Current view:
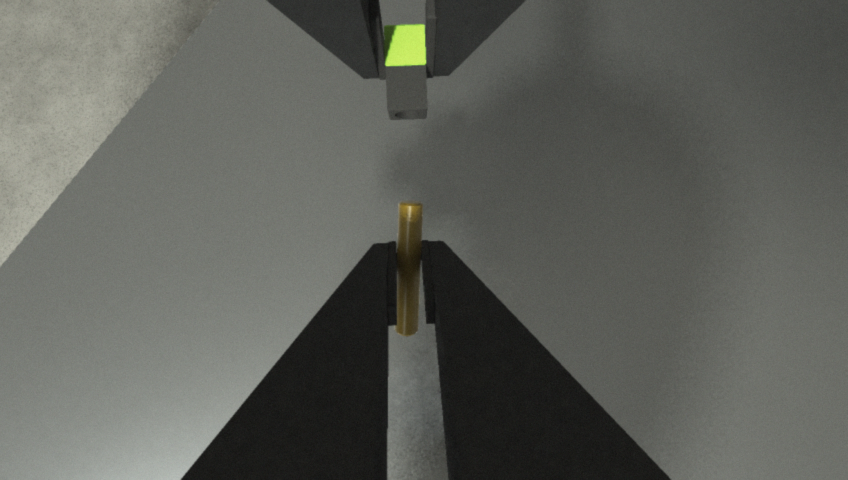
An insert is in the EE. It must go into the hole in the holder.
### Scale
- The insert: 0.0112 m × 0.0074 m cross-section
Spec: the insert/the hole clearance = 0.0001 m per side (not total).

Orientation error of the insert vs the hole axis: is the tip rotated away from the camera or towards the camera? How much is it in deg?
8° towards

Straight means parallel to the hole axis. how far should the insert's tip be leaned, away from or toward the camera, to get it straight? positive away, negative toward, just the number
+8°

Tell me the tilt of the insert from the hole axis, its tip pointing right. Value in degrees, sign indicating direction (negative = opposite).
4

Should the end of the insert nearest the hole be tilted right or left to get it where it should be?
left

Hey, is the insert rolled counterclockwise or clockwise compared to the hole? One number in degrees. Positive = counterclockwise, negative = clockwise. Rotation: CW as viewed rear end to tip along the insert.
-1

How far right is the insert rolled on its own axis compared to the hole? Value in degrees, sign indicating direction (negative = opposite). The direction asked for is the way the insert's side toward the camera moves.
1

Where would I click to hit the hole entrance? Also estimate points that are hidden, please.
x=407, y=114

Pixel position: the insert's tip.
x=411, y=201

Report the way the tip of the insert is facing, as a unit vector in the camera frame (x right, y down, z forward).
[0.04, -0.99, -0.17]

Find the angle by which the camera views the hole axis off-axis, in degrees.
79

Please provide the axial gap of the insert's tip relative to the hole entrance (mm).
25.7

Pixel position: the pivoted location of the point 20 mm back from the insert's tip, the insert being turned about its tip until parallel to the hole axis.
x=413, y=268

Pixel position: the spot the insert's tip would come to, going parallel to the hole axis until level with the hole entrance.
x=407, y=116

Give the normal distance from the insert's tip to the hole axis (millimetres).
2.1
